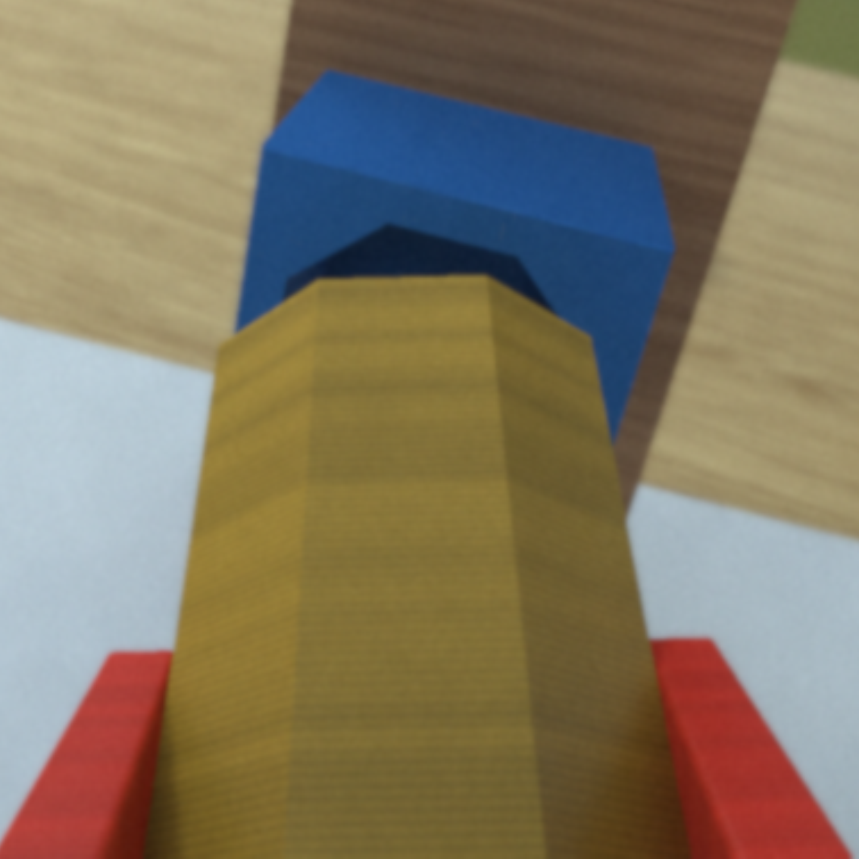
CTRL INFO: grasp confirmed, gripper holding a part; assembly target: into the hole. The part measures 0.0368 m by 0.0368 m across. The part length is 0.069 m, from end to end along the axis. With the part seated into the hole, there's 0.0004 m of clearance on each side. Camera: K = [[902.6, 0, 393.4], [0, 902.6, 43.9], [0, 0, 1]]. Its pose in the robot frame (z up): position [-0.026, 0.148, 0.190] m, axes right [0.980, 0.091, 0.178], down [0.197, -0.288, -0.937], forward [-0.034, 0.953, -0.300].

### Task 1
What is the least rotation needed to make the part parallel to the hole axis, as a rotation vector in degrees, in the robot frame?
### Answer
[-23, 2, -15]
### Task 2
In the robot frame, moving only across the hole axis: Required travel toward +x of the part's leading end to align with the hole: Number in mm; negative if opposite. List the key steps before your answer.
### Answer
Move to the right ≈ 1.6 mm, along [0.99, -0.10, -0.04]
Move further from the camera ≈ 10.1 mm, along [-0.04, 0.00, -1.00]
x: 1.6 × 0.99 + 10.1 × -0.04 = 1.2 mm
Final answer: 1.2
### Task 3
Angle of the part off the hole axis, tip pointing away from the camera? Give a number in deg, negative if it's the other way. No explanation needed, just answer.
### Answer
-23
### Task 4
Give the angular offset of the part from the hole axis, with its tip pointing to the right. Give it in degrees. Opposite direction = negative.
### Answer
-16
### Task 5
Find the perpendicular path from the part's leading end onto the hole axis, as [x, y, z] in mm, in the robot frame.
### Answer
[1.2, -0.1, -10.1]
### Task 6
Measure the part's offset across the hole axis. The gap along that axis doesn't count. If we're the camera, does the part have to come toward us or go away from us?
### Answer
away from us
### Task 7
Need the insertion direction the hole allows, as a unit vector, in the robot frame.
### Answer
[0.10, 1.00, 0.00]
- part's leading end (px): (405, 379)
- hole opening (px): (422, 372)
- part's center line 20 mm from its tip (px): (410, 594)
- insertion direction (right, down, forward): [0.19, -0.27, 0.95]
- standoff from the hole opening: 15.6 mm
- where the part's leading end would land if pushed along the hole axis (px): (428, 299)
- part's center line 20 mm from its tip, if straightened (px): (363, 528)
